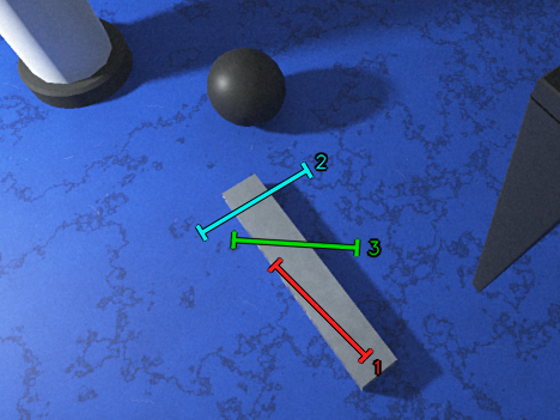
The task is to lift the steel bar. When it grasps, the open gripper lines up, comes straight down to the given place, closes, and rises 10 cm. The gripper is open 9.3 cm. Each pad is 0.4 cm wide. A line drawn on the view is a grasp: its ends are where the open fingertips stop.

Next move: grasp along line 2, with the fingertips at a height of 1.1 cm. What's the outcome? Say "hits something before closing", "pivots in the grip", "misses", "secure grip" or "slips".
pivots in the grip
